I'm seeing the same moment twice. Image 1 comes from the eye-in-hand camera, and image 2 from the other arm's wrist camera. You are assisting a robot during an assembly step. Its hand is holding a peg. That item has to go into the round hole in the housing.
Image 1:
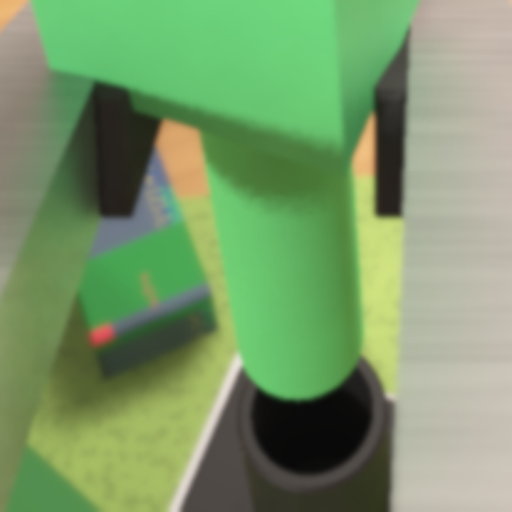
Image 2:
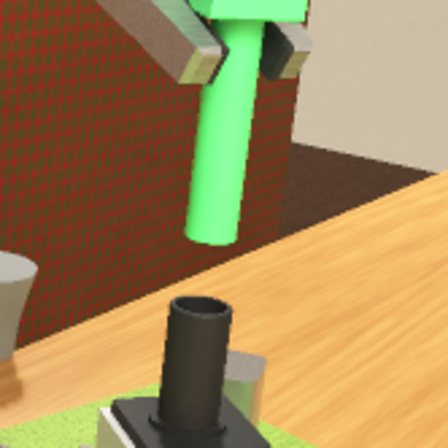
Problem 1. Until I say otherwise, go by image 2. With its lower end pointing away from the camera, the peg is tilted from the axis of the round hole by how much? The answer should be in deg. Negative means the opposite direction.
0
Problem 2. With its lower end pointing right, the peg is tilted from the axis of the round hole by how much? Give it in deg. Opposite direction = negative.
0
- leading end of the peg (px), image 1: (301, 333)
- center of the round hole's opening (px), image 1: (312, 410)
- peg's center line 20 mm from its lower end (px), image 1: (287, 225)
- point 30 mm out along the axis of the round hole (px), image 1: (294, 266)
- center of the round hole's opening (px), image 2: (201, 305)
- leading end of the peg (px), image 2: (210, 236)
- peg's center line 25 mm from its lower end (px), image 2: (223, 130)
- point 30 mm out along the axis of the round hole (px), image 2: (216, 182)
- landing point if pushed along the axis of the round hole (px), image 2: (201, 305)
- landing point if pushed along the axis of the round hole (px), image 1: (310, 411)
